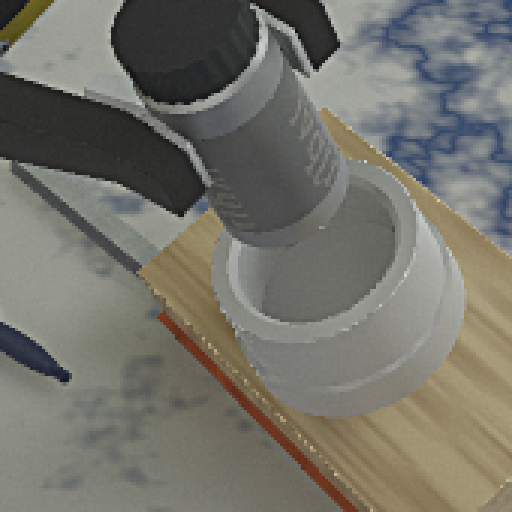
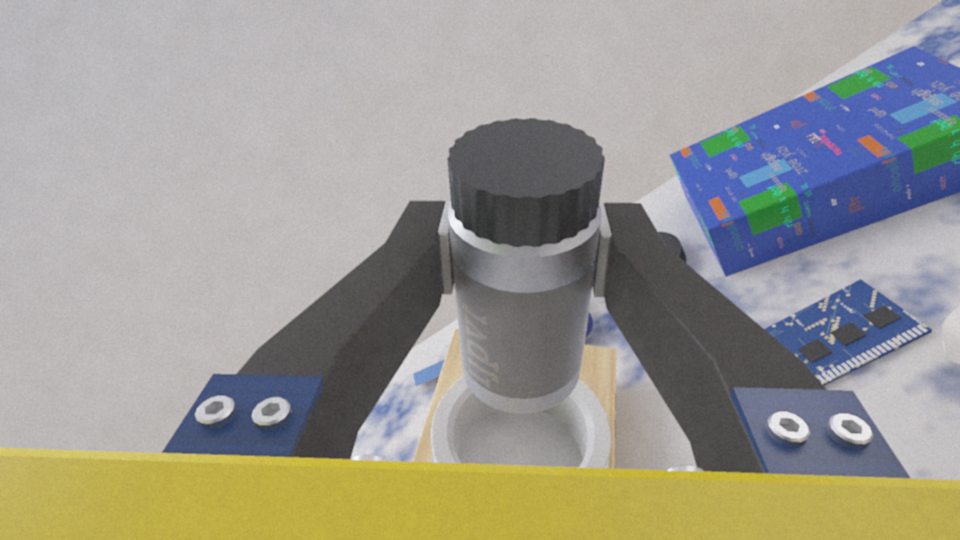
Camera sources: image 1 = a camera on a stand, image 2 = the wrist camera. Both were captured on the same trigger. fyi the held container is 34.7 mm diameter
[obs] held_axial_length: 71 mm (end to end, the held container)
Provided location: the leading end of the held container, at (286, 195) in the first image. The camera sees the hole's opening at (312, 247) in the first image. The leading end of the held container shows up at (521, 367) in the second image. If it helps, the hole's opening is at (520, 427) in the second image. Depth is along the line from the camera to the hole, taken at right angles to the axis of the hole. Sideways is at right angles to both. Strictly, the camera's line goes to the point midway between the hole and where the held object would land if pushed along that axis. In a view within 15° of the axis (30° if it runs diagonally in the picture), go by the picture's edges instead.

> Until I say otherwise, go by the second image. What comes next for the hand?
Shift the held container 3.4 mm towards the camera. Then guide it straight in.
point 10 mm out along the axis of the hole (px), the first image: (299, 225)
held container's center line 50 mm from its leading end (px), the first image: (210, 73)
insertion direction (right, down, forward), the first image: [0.40, 0.63, 0.67]
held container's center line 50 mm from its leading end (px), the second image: (523, 233)
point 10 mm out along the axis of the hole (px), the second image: (520, 409)
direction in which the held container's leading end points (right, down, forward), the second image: [0.02, 0.75, 0.66]
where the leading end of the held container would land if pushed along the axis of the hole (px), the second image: (519, 418)
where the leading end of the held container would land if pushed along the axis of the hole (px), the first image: (321, 252)
